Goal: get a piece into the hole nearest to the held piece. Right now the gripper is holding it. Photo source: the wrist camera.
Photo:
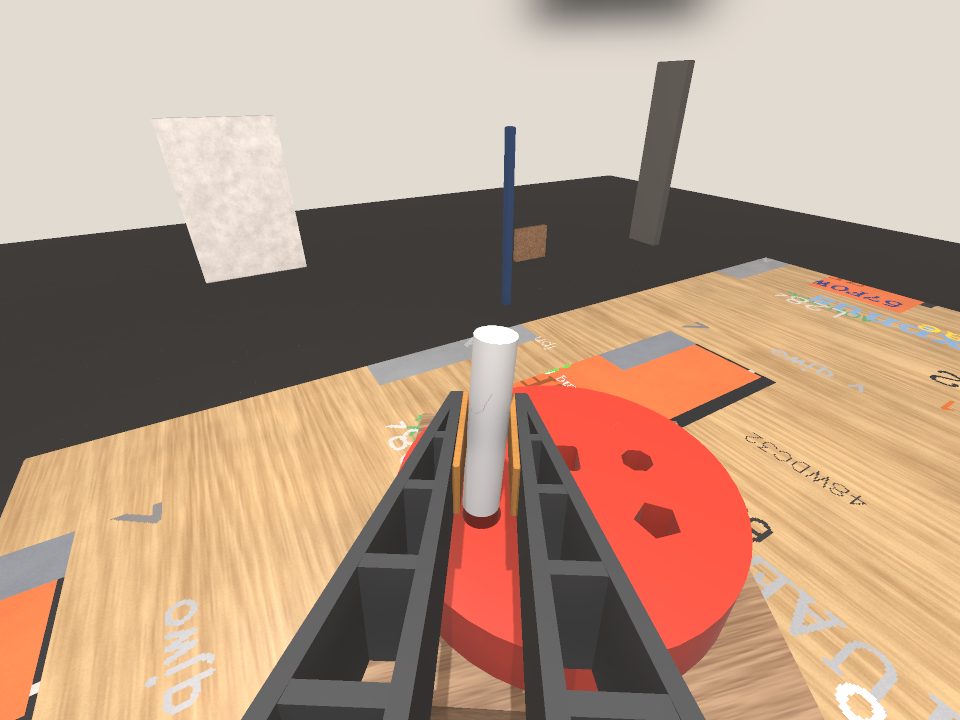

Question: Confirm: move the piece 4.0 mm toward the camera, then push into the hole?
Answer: No. Tilt the piece's upper end 4° left and 3° toward the camera, pivoting on its tip. Then make that move, and push it straight in.
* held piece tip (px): (480, 502)
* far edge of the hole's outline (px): (481, 498)
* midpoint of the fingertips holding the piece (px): (488, 412)
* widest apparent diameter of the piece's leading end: 37 px
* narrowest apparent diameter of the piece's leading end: 27 px
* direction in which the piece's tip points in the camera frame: [-0.07, 0.88, 0.46]
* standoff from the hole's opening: 0.8 mm
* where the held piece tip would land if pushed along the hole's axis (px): (480, 504)
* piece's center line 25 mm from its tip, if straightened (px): (480, 451)
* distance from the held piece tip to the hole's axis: 4.0 mm
